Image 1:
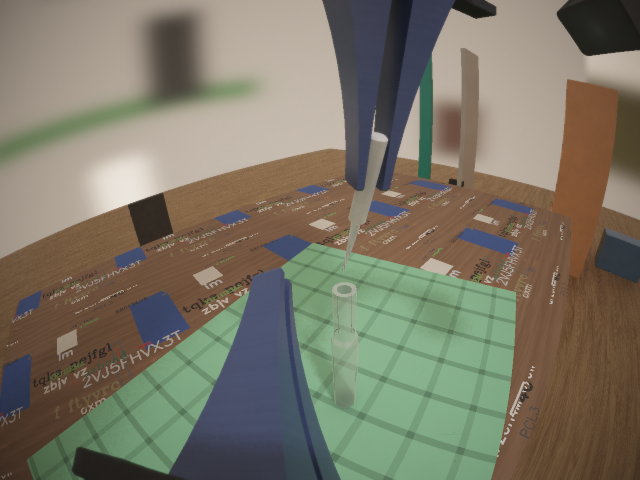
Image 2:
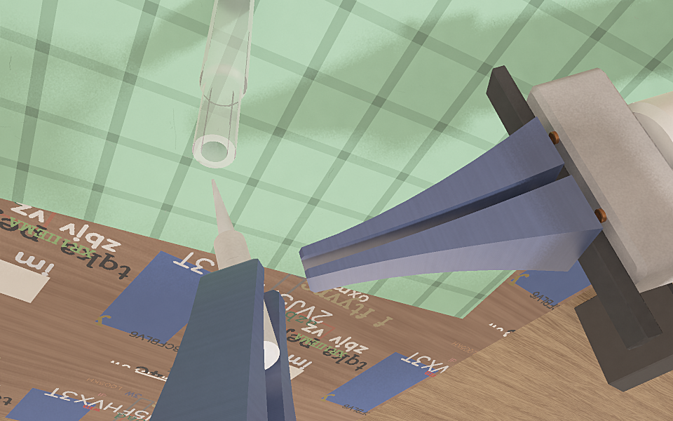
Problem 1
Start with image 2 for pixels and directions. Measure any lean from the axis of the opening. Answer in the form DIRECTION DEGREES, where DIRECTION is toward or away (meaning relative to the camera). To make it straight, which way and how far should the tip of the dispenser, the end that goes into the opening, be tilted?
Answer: toward 15
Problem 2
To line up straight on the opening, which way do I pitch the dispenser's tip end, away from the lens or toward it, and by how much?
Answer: Toward the lens, 15°
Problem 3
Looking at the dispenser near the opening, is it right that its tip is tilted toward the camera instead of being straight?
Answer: No
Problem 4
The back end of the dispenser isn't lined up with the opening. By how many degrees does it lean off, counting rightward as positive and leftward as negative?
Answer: +10°
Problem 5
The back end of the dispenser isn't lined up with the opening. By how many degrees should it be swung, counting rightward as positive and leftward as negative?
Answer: -10°
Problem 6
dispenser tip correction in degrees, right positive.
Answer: 10
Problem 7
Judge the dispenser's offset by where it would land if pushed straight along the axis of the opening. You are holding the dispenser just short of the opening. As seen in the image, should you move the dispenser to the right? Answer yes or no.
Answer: No
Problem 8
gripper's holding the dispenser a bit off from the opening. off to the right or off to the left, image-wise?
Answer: to the right
